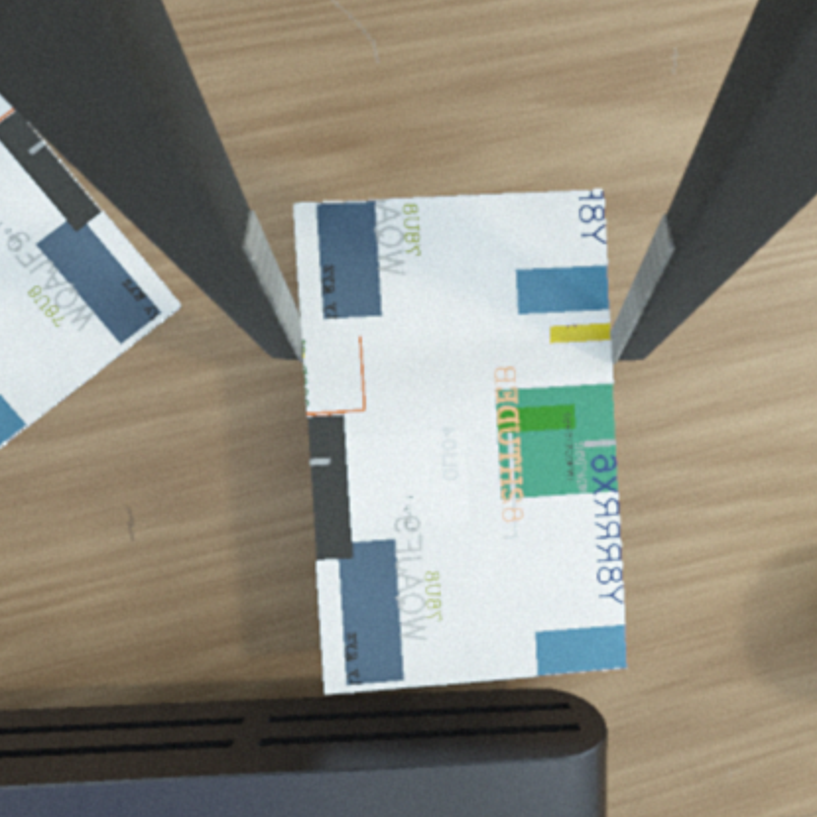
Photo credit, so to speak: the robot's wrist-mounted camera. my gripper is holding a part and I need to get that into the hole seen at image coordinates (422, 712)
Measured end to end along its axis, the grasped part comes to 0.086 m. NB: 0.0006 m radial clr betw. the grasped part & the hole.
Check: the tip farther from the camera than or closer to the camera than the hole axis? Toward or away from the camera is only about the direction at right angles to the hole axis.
closer
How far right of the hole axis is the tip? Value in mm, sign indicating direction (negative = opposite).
10.0
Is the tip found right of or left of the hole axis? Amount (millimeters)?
10.0 mm right
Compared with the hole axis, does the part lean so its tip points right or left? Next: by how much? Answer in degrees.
3 degrees right
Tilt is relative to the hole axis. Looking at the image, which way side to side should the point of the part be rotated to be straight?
Left
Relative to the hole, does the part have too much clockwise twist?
Yes.
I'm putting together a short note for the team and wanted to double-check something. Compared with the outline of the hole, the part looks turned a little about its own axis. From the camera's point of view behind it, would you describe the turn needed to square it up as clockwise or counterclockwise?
Counterclockwise
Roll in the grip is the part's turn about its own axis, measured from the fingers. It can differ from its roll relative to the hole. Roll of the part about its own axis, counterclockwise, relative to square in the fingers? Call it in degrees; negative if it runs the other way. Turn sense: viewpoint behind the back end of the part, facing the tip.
3
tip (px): x=477, y=680
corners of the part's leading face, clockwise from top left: x=333, y=691, x=617, y=666, x=619, y=669, x=333, y=693
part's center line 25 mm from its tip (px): x=469, y=542
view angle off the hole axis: 59 degrees
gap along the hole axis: 7.3 mm
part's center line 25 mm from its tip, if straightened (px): x=478, y=540
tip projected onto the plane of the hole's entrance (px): x=477, y=720
